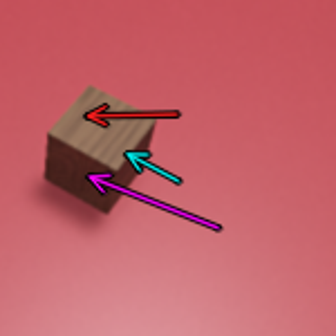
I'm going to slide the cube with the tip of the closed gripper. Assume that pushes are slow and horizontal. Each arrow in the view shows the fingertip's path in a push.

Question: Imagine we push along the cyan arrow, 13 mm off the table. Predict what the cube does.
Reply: It slides, and turns counterclockwise by about 30° (seen from above).
